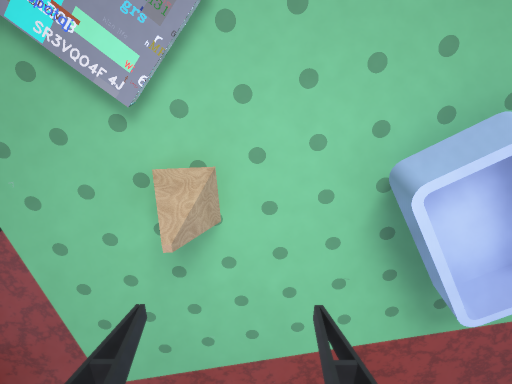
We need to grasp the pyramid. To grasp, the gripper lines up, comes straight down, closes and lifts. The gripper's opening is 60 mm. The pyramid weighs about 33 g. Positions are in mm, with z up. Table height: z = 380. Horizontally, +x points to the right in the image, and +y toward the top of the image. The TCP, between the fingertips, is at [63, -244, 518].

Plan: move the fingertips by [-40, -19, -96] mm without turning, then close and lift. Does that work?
Yes

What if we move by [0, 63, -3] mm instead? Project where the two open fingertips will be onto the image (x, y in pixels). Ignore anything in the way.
[115, 136] and [329, 138]
